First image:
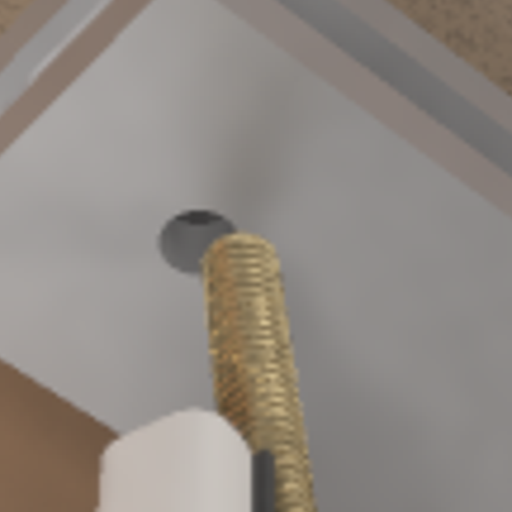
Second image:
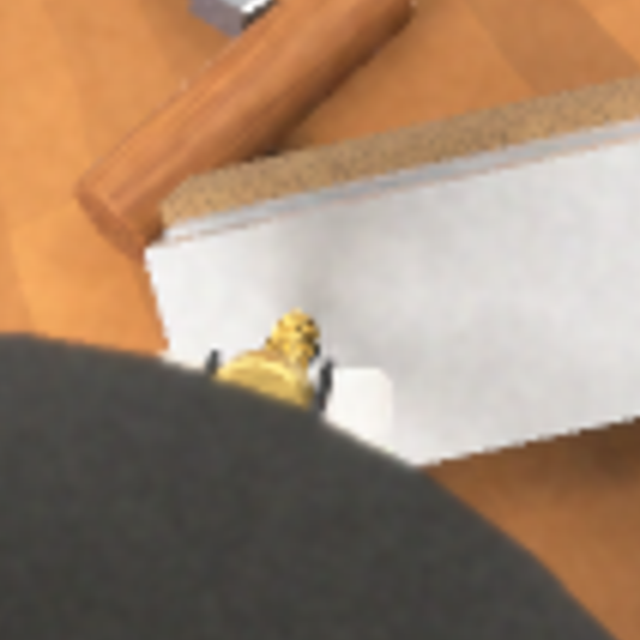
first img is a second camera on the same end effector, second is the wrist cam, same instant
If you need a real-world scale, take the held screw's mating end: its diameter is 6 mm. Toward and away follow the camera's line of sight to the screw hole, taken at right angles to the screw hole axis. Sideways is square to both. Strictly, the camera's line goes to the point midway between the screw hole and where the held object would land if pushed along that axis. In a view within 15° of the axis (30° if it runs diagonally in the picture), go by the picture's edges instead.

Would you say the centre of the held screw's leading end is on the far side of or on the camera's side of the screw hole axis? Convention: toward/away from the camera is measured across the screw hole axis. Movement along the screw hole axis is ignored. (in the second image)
Camera's side
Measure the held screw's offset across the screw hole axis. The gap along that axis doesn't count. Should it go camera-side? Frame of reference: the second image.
No.
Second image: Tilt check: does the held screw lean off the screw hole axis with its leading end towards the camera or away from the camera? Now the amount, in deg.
4° away
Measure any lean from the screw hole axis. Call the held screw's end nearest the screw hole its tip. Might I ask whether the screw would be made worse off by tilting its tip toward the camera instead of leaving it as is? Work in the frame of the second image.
No
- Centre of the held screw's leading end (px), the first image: (239, 262)
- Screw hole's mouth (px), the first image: (199, 243)
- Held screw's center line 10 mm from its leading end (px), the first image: (250, 345)
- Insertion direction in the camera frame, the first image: [-0.01, -0.45, 0.89]
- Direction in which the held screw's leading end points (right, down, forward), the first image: [-0.07, -0.42, 0.90]
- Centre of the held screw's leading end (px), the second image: (297, 333)
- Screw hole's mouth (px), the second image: (296, 349)
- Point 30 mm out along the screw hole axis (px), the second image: (267, 421)
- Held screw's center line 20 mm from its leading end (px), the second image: (279, 367)
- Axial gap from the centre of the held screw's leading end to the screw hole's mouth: 0.4 cm
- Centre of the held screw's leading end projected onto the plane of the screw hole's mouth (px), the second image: (300, 324)
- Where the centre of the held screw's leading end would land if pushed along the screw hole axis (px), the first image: (239, 228)
